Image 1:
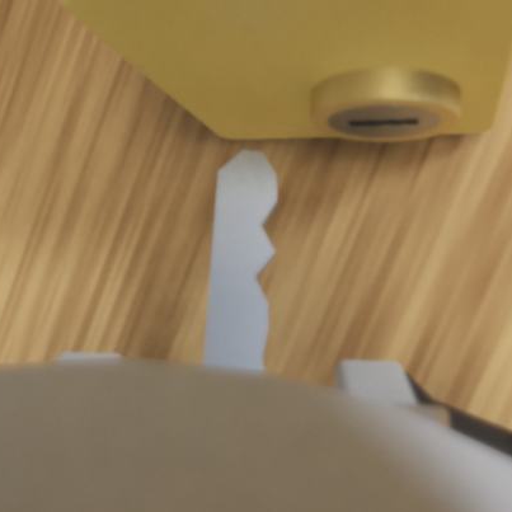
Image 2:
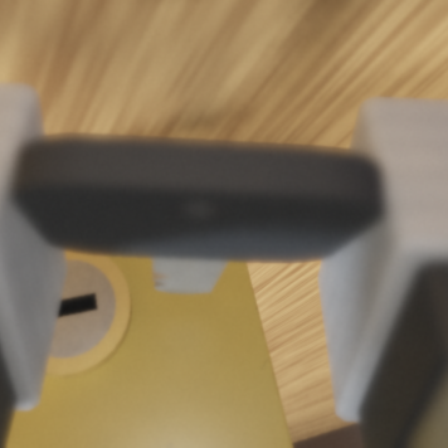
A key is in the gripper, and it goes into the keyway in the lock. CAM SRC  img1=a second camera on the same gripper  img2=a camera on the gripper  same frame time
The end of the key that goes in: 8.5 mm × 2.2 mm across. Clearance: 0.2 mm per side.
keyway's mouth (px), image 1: (383, 122)
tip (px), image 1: (252, 154)
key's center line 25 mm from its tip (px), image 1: (239, 341)
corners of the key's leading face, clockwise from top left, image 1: (242, 150), (262, 151), (262, 158), (243, 156)
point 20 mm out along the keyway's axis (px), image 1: (376, 278)
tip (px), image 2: (180, 285)
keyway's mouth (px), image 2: (67, 307)
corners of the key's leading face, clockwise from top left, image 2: (171, 277), (189, 278), (188, 293), (171, 293)
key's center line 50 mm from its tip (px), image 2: (197, 201)
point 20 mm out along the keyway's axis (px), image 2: (43, 266)
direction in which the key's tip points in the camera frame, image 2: [-0.06, 0.38, 0.92]
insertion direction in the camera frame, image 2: [-0.03, 0.51, 0.86]
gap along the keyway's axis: 4 mm
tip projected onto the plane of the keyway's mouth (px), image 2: (180, 293)
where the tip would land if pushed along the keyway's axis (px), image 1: (253, 123)
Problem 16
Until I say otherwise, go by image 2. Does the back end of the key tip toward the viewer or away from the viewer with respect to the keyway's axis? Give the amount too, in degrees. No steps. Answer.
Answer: toward, 9°
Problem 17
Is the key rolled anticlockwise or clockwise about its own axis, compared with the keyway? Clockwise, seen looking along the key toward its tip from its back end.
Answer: clockwise
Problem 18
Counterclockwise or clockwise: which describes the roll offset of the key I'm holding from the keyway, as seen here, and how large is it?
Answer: Clockwise, 14°.
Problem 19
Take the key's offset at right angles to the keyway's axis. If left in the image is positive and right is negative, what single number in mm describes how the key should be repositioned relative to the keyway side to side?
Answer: +17 mm
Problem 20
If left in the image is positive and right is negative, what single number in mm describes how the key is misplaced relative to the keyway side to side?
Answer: -17 mm
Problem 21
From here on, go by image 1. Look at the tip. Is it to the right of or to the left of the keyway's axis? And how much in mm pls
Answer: left, 17 mm
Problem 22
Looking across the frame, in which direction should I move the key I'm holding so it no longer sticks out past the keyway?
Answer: To the right.
